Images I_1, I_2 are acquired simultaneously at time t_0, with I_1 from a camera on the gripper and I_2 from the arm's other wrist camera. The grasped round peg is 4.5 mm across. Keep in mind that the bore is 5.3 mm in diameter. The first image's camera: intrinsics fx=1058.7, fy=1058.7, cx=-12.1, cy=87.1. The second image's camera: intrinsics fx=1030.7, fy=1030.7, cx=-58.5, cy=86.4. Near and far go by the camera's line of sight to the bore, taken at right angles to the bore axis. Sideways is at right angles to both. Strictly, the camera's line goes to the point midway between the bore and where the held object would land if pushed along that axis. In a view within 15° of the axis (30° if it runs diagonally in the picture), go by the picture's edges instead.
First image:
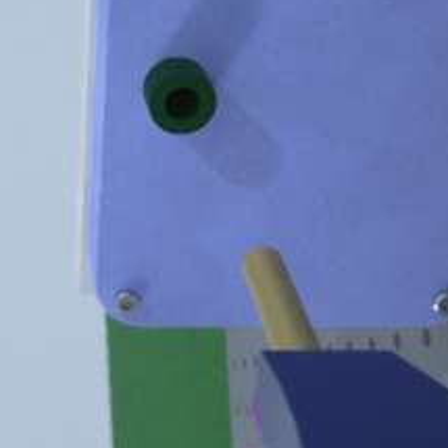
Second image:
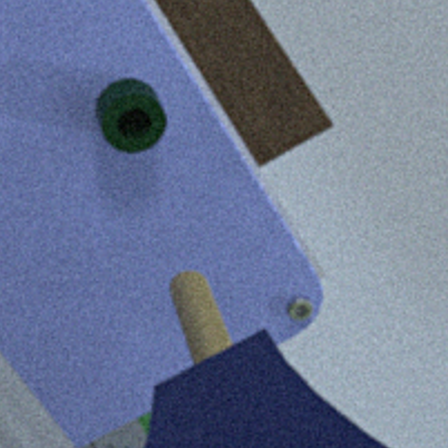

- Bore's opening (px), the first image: [182, 103]
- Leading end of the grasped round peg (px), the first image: [261, 262]
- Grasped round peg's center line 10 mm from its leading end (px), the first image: [284, 319]
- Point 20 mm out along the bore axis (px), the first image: [208, 165]
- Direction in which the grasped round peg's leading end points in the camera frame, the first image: [0.00, -0.43, 0.90]
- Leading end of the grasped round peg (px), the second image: [188, 286]
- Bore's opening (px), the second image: [134, 124]
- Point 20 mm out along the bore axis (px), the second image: [159, 185]
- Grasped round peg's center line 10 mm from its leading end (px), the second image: [206, 336]
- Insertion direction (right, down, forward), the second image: [0.00, -0.38, 0.92]
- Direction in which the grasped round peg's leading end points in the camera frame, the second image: [0.03, -0.34, 0.94]
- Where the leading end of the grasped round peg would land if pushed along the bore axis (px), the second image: [125, 127]
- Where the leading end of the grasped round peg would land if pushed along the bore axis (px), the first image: [191, 105]
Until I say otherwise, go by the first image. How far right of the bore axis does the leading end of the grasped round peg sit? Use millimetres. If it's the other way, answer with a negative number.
+1
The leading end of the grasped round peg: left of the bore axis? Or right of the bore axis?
Right
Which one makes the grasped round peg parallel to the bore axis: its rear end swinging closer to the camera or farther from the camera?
Closer
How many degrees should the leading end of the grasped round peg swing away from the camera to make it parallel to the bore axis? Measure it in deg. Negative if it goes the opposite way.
+3
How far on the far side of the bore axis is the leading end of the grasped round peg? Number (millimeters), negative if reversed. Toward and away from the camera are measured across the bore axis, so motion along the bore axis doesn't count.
+1
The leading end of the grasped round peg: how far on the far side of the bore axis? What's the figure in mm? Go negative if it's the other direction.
+1
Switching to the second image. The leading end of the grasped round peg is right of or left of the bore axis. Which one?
Left
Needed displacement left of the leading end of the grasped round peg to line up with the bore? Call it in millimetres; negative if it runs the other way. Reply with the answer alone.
-1
